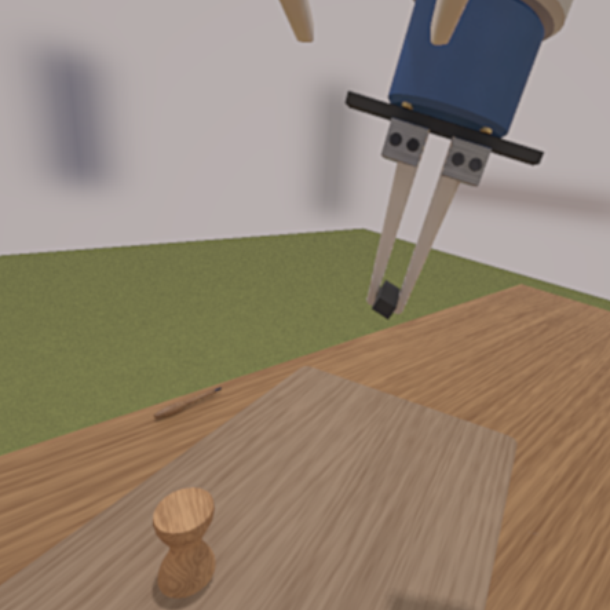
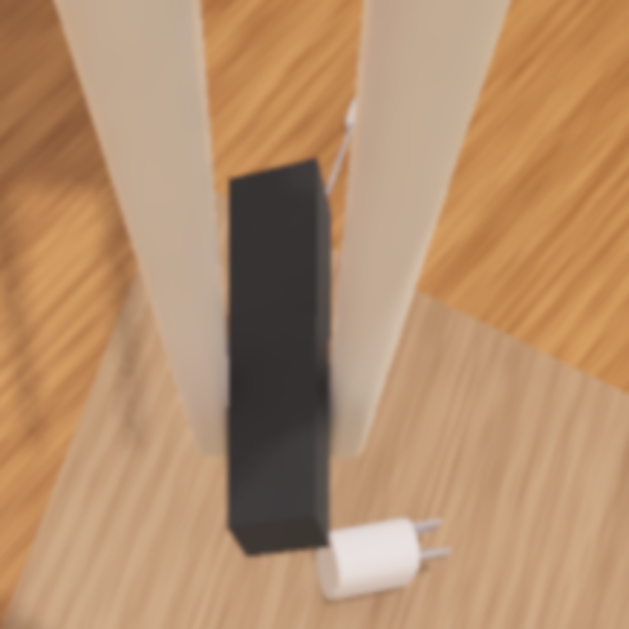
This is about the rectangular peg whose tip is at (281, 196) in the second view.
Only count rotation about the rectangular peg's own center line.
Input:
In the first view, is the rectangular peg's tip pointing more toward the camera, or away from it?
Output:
Toward
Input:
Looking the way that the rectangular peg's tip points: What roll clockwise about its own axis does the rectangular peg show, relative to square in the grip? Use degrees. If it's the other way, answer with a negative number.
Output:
-15.5
